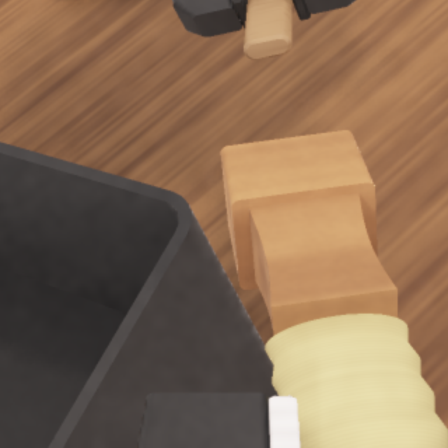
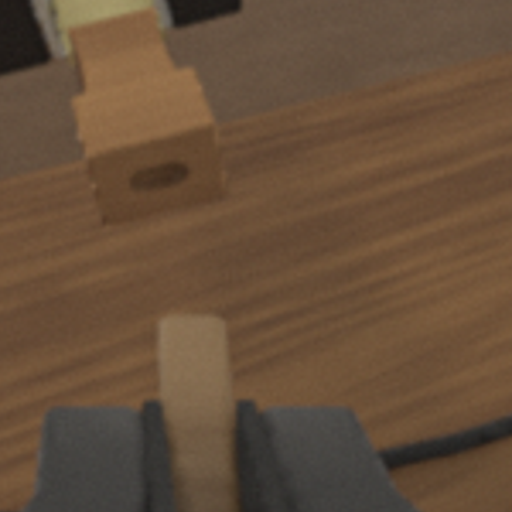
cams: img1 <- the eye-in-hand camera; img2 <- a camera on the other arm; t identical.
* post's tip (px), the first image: (267, 48)
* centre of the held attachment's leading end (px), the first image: (289, 179)
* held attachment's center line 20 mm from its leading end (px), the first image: (329, 314)
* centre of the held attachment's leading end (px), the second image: (159, 177)
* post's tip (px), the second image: (191, 323)
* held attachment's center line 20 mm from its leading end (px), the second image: (121, 61)
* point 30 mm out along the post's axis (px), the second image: (176, 109)
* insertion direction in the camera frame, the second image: [0.00, 0.61, -0.79]
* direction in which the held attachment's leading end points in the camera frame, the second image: [0.17, 0.60, -0.78]
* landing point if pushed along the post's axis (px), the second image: (167, 347)
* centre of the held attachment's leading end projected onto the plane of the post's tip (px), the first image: (289, 66)

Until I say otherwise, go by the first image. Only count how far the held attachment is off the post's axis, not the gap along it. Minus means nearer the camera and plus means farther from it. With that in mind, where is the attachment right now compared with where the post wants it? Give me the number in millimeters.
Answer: +2.2 mm

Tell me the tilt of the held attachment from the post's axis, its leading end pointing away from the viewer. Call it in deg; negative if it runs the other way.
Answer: 2

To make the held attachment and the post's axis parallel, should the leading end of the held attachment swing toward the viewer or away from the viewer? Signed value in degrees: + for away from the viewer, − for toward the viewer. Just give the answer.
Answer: -2

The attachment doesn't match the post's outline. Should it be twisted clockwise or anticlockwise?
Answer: anticlockwise

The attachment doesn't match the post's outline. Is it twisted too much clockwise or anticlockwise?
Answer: clockwise

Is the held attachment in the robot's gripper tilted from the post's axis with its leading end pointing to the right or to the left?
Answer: left

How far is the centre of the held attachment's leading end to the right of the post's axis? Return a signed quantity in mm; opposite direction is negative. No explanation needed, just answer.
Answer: 2.6

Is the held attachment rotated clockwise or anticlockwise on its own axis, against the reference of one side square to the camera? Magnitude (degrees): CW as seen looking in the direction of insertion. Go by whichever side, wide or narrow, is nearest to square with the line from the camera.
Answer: 10° clockwise

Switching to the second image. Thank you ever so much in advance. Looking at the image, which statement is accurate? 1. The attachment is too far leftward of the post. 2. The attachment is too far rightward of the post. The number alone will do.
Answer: 1

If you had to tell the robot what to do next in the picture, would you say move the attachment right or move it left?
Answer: I'd say move it right.
